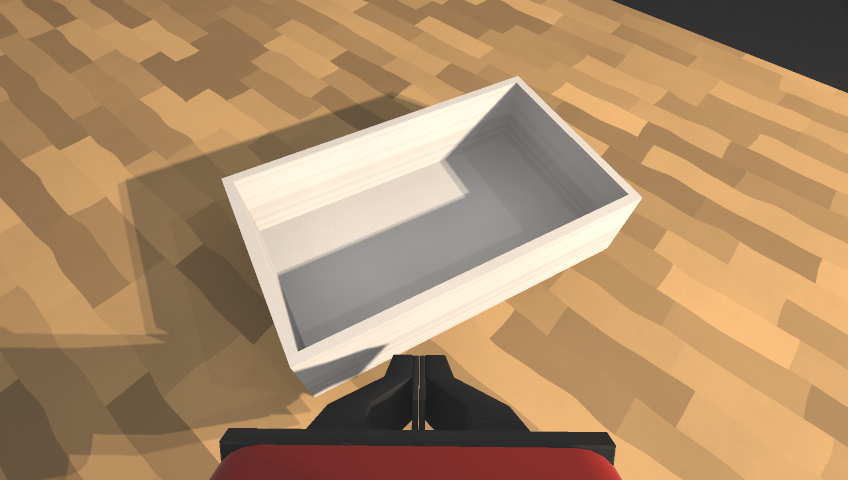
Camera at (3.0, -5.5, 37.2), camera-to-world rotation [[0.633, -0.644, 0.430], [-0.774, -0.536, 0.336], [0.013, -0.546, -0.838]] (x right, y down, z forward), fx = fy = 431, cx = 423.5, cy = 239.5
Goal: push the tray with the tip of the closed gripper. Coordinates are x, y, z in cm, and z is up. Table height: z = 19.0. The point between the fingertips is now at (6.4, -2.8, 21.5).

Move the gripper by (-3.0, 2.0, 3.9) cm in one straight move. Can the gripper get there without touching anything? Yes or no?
Yes

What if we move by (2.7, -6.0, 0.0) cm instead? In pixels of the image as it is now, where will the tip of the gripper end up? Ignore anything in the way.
(604, 426)

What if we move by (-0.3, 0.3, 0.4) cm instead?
(407, 375)
